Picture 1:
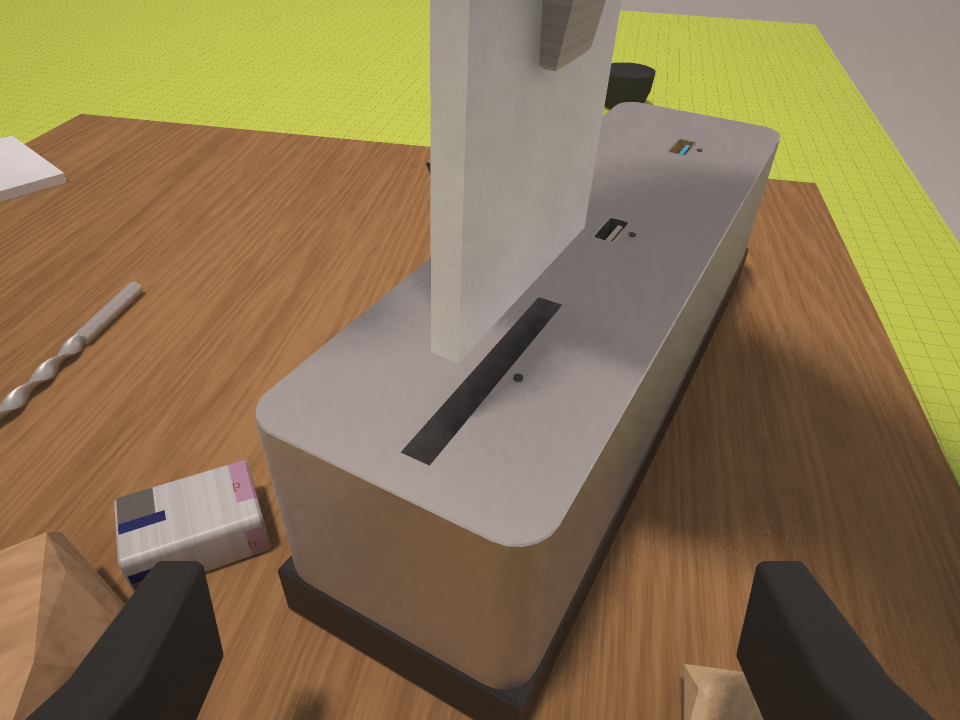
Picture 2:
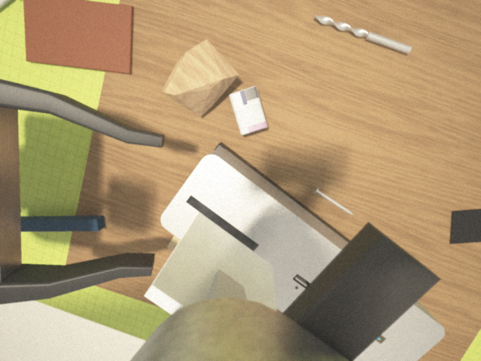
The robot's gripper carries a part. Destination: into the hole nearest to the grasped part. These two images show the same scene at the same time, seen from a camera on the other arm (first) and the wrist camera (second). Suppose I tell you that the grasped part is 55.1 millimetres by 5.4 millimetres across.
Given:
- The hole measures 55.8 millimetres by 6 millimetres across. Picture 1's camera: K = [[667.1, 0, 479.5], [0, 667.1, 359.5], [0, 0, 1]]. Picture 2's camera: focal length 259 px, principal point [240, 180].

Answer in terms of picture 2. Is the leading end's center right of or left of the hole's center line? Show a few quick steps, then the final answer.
Leading end at [233, 242], hole at [222, 223]
Gap along the axis ≈ 14.7 mm
Pushed straight in, it lands at [235, 232]
Its miss has a component of 14.3 px right
Scale that way ≈ 1.52 px/mm
Offset = 14.3 / 1.52 = 9.4 mm
=> Right

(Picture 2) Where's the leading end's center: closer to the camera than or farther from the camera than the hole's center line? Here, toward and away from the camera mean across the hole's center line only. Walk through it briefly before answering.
Picture 2: leading end at [233, 242], hole at [222, 223]
Picture 1: leading end at [518, 282], hole at [492, 368]
Let g be the gap along the axis, d the offset away from picture 2's camera, and s the offset to the right in picture 2
s ≈ 9.4 mm
In picture 2 it looks 8.5 mm out along the axis: 0.38 g + 0.92 d - 0.07 s = 8.5
In picture 1 it looks 17.2 mm out along the axis: 0.76 g - 0.04 d + 0.64 s = 17.2
Solving: g = 14.9 mm, d = 3.8 mm
=> Farther

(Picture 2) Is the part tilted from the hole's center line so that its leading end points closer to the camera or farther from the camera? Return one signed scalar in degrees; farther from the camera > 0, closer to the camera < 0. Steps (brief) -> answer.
If it were straight, the part would be seen about 26° from end-on
It's seen about 27° from end-on
Its tail end leans 27 - 26 = 1° farther from the camera, so its leading end points closer to the camera
=> -1

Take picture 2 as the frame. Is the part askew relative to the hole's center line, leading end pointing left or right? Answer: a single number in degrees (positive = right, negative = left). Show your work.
Leading end at [233, 242]
30 mm back along its center line: [228, 270]
If it were straight, that would be at [229, 268]
The difference has a component of 0.6 px left
At about 2.04 px/mm, that's 0.6 / 2.04 = 0.3 mm
Its tail end leans asin(0.3 / 30) = 1° that way, so its leading end points right
=> 1

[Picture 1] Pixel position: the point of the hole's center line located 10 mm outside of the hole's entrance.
[493, 328]

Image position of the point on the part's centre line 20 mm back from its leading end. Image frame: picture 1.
[527, 187]

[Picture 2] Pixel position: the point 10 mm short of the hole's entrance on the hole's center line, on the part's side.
[220, 229]

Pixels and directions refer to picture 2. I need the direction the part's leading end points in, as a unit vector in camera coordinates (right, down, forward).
[0.07, -0.23, 0.97]

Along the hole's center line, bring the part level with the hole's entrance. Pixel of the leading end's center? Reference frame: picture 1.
[514, 341]

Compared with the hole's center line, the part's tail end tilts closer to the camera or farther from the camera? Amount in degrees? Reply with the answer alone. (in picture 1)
1° closer
